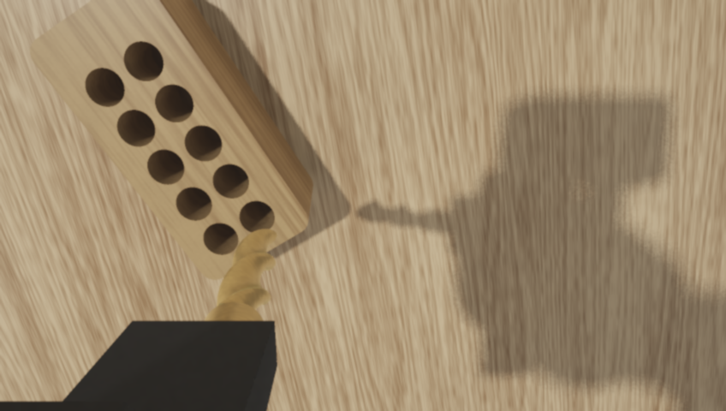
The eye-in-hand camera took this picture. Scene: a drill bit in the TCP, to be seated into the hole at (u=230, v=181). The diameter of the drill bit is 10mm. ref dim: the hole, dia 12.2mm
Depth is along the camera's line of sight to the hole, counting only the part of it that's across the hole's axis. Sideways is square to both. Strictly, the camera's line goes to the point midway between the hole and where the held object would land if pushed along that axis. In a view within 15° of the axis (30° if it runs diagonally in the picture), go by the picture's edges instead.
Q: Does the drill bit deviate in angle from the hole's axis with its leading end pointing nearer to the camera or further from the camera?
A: further
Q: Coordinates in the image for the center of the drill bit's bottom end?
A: (260, 241)
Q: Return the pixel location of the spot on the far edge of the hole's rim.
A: (224, 196)
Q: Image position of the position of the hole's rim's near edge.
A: (237, 165)
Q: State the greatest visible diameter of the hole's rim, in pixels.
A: 37 px
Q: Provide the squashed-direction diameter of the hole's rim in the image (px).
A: 34 px
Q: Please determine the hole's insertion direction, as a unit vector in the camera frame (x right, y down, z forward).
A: [-0.04, -0.35, 0.94]
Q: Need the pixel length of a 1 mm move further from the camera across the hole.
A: 2.8
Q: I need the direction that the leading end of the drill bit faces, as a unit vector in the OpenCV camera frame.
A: [-0.11, -0.18, 0.98]
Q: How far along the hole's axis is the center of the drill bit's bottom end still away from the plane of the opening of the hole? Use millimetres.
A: 43.0 mm
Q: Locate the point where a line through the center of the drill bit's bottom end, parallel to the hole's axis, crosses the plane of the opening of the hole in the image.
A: (276, 191)
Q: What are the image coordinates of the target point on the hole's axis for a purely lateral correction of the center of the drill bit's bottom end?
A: (201, 229)
